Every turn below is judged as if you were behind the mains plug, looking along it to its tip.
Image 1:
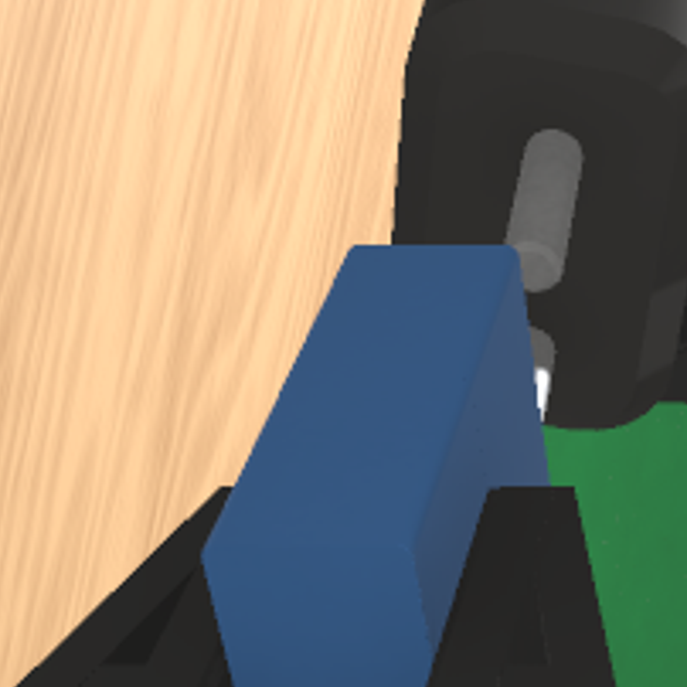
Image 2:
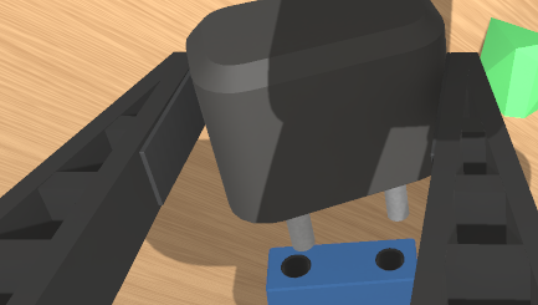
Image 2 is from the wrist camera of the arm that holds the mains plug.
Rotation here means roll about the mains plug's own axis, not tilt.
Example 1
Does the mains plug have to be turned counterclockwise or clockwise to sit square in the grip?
Clockwise
